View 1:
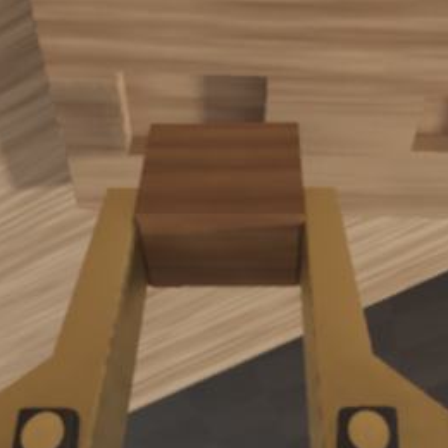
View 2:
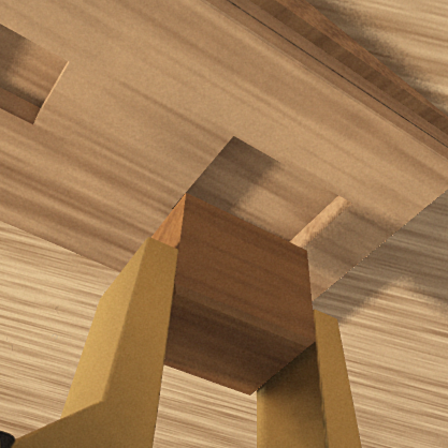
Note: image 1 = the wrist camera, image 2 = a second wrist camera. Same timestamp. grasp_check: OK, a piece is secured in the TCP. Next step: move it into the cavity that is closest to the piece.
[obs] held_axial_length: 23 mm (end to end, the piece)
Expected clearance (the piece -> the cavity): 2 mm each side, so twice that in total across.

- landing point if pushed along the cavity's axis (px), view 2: (223, 199)
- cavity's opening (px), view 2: (261, 205)
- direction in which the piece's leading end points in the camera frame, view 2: [0.00, -0.65, 0.76]
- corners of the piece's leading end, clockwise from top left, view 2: (188, 194), (299, 247), (250, 296), (143, 251)
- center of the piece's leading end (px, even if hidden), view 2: (221, 249)
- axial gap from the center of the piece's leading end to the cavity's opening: 15 mm
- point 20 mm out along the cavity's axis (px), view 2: (263, 276)
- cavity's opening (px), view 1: (193, 117)
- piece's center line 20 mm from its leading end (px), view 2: (217, 334)
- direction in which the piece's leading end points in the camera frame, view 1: [0.00, -0.65, 0.76]
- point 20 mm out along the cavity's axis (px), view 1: (184, 188)
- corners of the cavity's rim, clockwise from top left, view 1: (115, 71), (267, 76), (263, 158), (127, 154)
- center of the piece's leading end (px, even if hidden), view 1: (226, 156)
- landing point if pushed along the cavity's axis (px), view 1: (229, 107)
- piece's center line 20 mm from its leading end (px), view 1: (222, 241)
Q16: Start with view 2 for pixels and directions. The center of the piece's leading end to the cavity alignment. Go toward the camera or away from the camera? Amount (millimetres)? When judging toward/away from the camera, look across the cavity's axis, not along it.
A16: away, 2 mm
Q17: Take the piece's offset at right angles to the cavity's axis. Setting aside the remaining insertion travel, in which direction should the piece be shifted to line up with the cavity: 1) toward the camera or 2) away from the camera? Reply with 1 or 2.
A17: 2
